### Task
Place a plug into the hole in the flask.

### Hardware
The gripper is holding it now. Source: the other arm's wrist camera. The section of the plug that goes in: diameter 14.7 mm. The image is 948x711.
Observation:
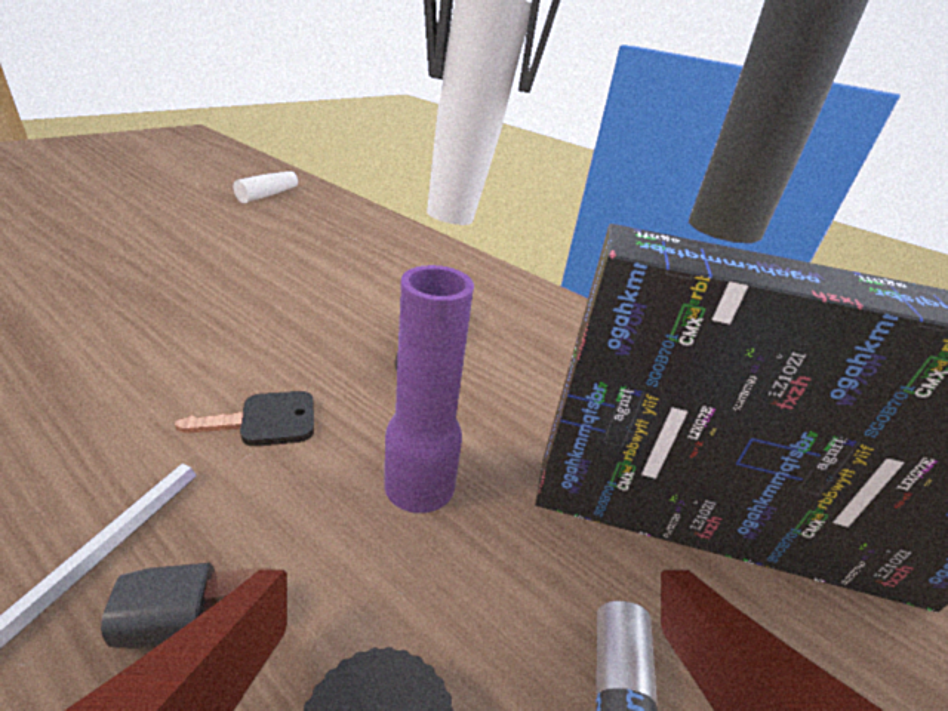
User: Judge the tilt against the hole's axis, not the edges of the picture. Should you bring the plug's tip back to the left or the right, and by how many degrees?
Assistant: The right, 6°

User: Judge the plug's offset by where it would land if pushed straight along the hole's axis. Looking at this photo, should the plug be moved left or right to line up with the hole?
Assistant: It should be moved left.

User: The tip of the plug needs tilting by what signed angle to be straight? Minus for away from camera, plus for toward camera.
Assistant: -4°

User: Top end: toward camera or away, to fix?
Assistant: toward
